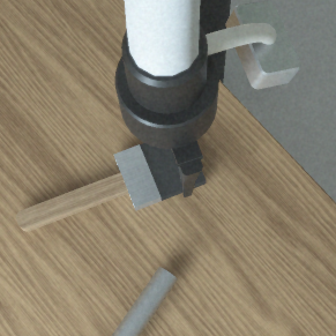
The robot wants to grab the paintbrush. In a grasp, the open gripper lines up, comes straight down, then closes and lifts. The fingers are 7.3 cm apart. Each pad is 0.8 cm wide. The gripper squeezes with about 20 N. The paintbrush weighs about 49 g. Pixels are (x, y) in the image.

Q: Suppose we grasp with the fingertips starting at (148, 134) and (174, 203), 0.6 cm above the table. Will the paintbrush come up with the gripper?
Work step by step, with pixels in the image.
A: Way in: clear.
The fingers overlap it by 0.6 cm from their tips.
Width at the pads: 5.5 cm
Once gripped, the pads press on it head-on.
Weight: about 49 g
Center of mass: (128, 181), 3.3 cm horizontally from the middle of where it's gripped
The pads can hold that.
Answer: Yes.
